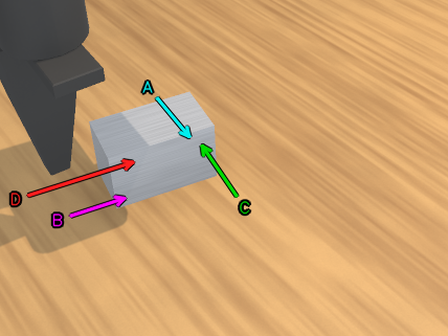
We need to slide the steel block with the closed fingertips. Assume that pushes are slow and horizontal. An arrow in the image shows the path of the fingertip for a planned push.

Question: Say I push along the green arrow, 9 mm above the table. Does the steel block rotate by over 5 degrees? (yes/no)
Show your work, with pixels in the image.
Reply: The push goes from (236, 195) to (202, 146).
In the image, it goes mostly up.
The center of mass is at (153, 149). Projected to the push's height, it's at (155, 160).
The push's line passes right of the center of mass.
Pushing up, right of the center of mass, turns it counterclockwise.
Answer: yes
